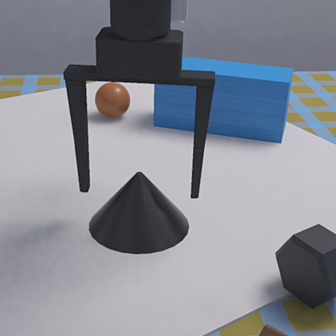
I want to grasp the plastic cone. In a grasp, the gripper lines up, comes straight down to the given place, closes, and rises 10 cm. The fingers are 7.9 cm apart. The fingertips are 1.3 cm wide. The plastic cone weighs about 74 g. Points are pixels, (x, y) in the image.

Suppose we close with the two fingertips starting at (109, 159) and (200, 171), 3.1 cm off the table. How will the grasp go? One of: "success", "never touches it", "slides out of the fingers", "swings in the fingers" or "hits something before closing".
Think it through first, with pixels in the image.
Way in: clear.
Between the pads: nothing. They close 2.4 cm to the side of it.
Answer: never touches it
